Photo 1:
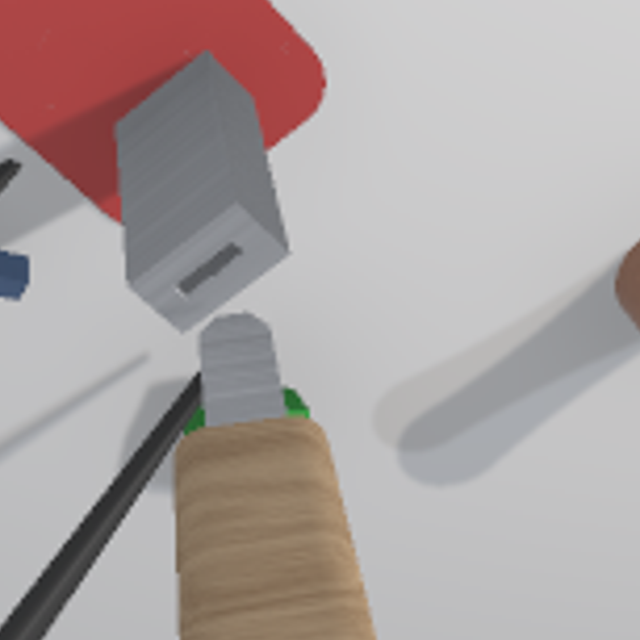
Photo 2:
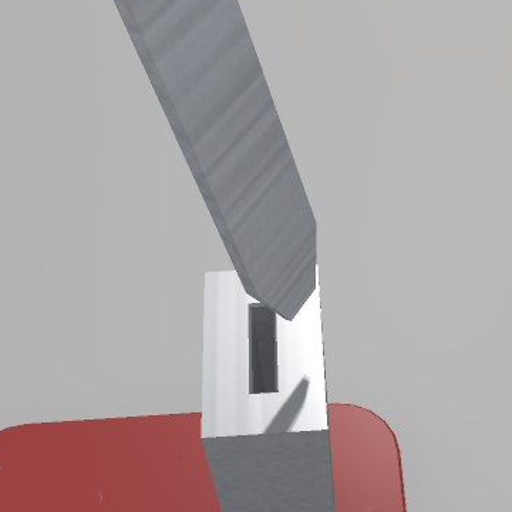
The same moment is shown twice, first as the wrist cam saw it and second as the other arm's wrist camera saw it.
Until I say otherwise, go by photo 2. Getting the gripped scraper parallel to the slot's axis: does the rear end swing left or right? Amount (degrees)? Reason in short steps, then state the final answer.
Tip at (300, 303)
30 mm back along its center line: (219, 101)
If it were straight, that would be at (282, 115)
The difference has a component of 60.5 px left
At about 10.16 px/mm, that's 60.5 / 10.16 = 6.0 mm
Its rear end leans asin(6.0 / 30) = 12° that way, so its tip points right
So: 12 degrees right
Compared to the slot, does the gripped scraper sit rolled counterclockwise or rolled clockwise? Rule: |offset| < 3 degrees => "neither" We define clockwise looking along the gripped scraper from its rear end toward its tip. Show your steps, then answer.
Across its tip, its midline runs from (288, 320) to (312, 287)
Matched to the slot, that would run from (301, 320) to (300, 287)
So it's rolled about 34° clockwise
So: Clockwise
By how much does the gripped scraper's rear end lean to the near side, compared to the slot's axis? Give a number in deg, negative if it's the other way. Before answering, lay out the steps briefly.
Tip at (300, 303)
30 mm back along its center line: (219, 101)
If it were straight, that would be at (282, 115)
The difference has a component of 27.3 px to the far side
At about 6.87 px/mm, that's 27.3 / 6.87 = 4.0 mm
Its rear end leans asin(4.0 / 30) = 8° that way, so its tip points to the near side
So: -8
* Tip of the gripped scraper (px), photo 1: (231, 316)
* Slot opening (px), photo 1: (208, 270)
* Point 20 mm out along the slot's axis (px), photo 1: (219, 337)
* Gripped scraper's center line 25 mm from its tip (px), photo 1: (240, 376)
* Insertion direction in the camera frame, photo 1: [-0.13, -0.58, 0.80]
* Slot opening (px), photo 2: (262, 346)
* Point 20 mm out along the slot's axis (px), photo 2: (246, 243)
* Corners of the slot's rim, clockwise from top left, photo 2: (251, 305), (273, 304), (275, 390), (252, 391)
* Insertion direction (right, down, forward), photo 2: [0.00, 0.57, 0.82]
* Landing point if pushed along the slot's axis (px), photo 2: (304, 345)
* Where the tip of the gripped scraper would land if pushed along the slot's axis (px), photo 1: (227, 288)
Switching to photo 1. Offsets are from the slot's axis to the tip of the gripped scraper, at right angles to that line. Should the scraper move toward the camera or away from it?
toward
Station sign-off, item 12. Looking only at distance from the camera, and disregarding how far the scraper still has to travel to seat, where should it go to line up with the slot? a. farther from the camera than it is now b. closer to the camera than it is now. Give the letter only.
b
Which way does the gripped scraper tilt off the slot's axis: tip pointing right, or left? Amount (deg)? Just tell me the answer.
1 degree right
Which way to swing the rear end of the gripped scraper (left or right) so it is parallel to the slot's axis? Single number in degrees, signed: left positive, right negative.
-1
